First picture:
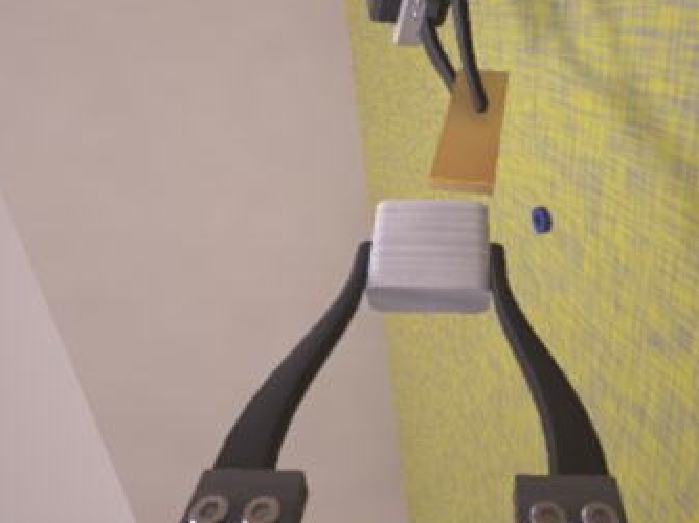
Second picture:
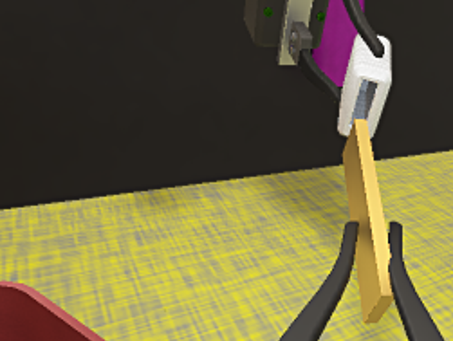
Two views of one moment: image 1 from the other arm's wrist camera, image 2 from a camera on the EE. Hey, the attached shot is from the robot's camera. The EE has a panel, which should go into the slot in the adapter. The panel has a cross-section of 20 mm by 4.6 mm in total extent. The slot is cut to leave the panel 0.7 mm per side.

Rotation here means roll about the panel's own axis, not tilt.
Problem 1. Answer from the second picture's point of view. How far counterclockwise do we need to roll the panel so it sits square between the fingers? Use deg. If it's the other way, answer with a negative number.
17.7
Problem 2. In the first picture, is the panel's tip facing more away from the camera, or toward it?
toward
